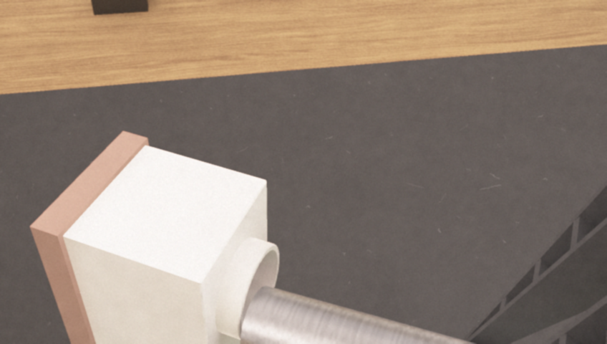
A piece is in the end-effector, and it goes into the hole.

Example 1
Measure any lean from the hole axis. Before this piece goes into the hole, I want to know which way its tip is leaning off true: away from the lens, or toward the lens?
Away from the lens
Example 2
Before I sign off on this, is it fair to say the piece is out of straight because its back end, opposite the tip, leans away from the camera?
No
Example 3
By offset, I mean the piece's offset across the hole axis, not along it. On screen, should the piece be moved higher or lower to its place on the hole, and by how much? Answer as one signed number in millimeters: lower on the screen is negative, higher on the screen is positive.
+9 mm
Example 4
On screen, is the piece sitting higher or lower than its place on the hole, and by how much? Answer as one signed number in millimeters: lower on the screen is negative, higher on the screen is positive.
-9 mm
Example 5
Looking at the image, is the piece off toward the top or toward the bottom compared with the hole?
It's off toward the bottom of the image.
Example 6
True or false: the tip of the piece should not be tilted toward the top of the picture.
False
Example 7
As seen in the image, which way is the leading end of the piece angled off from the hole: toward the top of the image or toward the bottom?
bottom
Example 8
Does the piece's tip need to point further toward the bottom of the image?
No
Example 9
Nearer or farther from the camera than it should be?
nearer
